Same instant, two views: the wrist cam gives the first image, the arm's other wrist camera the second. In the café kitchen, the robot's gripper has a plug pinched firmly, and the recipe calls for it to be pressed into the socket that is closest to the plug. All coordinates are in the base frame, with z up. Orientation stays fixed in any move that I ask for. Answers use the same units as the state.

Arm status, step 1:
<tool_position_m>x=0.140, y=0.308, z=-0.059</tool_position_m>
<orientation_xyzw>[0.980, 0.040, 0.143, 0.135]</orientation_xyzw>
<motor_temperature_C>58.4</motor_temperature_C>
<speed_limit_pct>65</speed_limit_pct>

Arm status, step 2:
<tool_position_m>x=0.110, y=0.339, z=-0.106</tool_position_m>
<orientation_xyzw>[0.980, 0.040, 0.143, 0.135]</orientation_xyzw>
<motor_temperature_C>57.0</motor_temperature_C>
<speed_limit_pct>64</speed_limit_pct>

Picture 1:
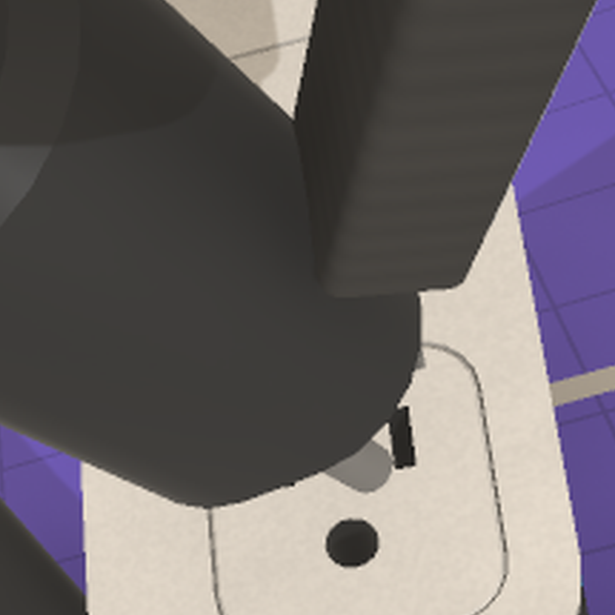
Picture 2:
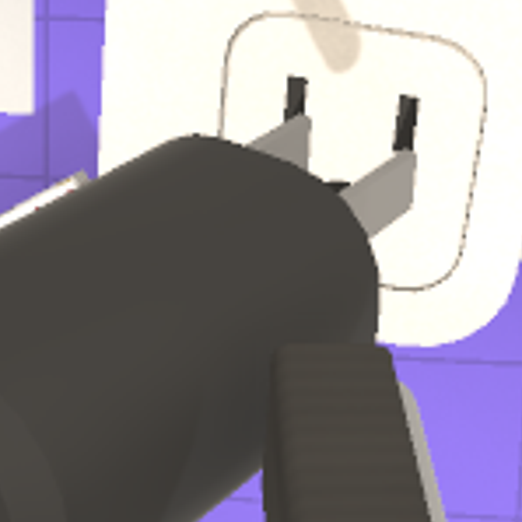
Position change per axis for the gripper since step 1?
x=-0.030, y=0.031, z=-0.047
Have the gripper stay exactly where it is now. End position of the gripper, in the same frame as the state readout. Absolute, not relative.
x=0.110, y=0.339, z=-0.106
